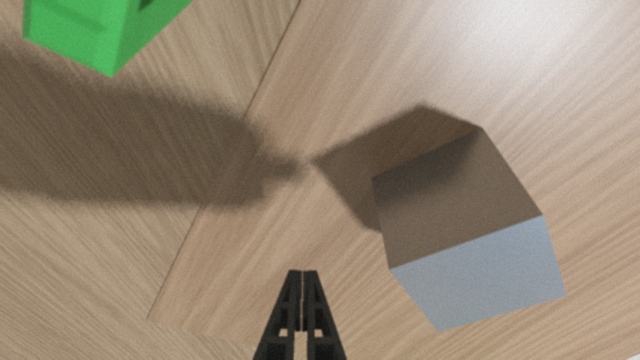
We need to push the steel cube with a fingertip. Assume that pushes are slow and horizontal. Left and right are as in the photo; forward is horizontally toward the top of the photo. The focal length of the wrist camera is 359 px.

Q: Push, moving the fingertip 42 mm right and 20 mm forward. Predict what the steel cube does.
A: It slides, and turns clockwise by about 25° (seen from above).
